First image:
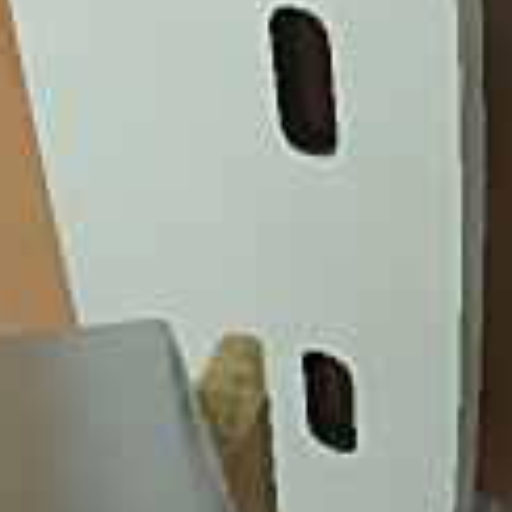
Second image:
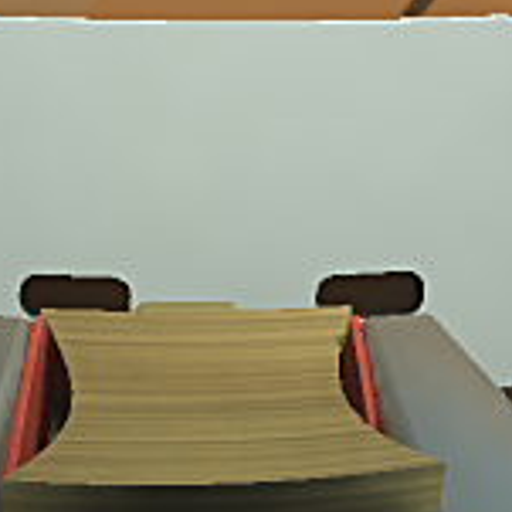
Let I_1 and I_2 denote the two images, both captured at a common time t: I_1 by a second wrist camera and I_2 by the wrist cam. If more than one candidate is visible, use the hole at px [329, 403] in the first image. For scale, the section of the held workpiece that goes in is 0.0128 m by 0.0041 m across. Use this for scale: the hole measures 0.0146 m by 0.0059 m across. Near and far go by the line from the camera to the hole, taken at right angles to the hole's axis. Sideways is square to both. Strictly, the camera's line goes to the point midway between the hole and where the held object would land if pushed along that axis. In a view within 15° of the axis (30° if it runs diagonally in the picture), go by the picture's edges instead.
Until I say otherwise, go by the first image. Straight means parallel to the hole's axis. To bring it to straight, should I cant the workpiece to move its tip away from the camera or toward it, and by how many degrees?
Tip toward the camera, 13°
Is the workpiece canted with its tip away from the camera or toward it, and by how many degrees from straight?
Tip away from the camera, 13°
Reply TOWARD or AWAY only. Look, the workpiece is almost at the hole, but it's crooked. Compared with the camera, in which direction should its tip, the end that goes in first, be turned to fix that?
TOWARD
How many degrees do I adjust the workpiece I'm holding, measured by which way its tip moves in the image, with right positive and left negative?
15°
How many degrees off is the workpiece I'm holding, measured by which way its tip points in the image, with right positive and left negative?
-15°
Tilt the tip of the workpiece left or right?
Right
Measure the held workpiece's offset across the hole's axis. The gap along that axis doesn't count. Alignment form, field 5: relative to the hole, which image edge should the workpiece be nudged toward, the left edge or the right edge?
Right edge
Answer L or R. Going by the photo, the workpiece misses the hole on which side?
L
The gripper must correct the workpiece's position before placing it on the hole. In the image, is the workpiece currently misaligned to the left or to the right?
To the left
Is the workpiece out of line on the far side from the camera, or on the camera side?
On the camera side, 12.8 mm.
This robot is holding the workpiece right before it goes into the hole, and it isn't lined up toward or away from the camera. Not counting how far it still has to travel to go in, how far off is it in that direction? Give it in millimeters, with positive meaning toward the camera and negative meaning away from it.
+12.8 mm
